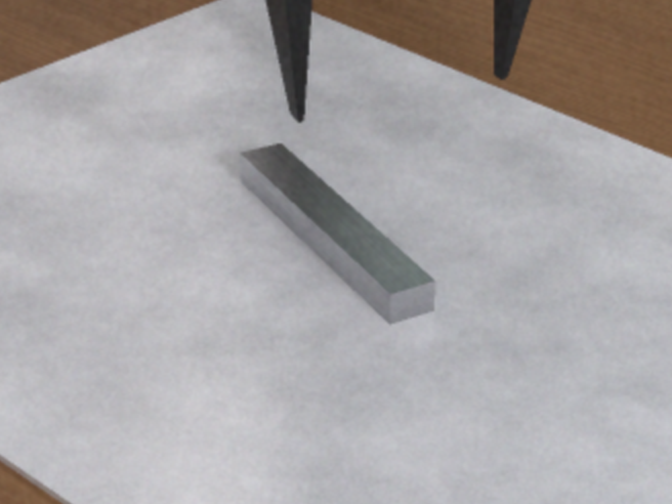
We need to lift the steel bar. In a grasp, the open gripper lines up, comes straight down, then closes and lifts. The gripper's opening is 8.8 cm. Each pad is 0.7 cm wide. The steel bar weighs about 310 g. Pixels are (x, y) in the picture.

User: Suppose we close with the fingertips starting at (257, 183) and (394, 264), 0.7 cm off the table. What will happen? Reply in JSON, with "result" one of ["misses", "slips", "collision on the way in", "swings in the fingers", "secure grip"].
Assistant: {"result": "collision on the way in"}
